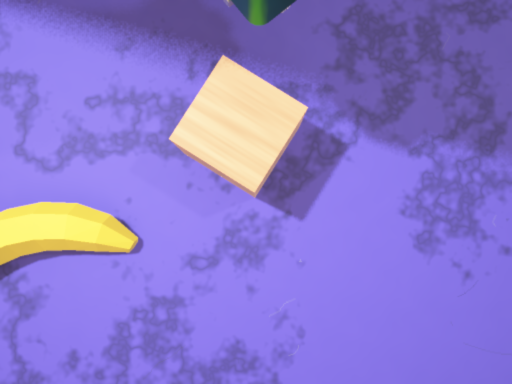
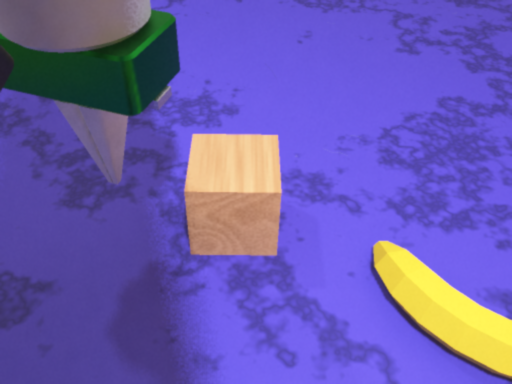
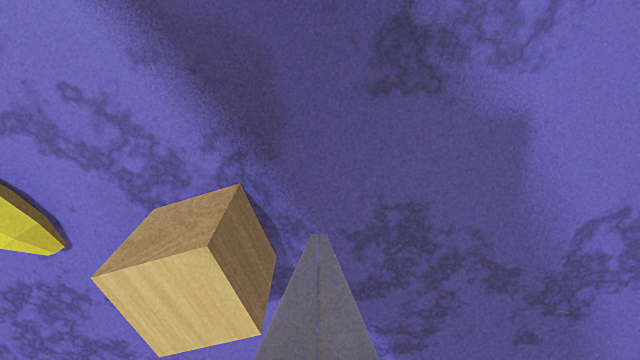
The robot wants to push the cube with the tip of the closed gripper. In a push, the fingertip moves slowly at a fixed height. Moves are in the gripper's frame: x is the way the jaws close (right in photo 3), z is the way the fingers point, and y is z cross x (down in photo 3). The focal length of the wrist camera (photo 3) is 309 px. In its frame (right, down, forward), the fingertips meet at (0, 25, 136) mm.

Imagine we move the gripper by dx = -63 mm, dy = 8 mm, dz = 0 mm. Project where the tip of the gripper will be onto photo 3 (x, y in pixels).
(180, 249)

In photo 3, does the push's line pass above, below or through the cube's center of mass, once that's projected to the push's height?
Above it

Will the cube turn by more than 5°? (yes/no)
yes

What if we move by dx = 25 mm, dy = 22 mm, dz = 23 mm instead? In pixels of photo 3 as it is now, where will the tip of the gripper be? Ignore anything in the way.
(366, 245)

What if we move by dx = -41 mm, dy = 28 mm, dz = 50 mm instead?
(253, 223)

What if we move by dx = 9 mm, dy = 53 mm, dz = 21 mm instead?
(333, 290)

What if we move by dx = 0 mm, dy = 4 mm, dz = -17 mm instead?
(318, 273)

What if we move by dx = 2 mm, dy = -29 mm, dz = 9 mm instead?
(325, 169)

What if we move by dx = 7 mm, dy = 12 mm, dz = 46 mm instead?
(332, 206)

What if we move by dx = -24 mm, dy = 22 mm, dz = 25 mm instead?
(274, 241)
